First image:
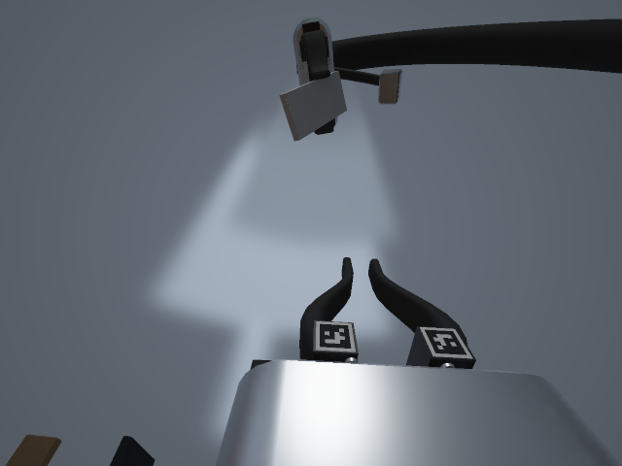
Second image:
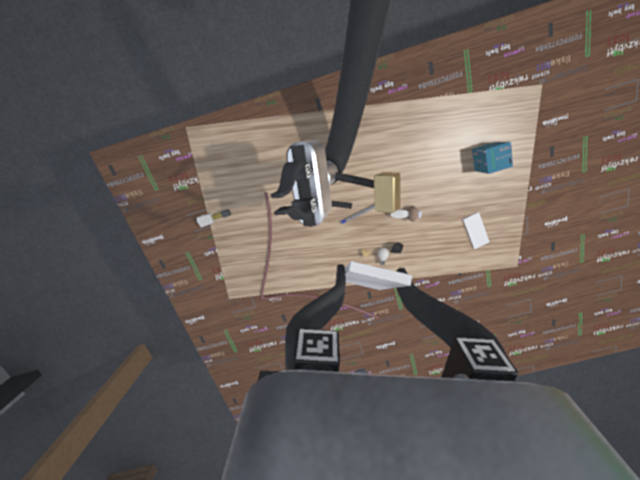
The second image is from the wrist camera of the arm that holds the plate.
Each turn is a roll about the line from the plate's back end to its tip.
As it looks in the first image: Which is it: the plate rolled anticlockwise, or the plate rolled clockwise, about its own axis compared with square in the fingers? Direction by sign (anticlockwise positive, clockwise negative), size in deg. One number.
+10
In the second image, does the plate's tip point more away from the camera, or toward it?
away
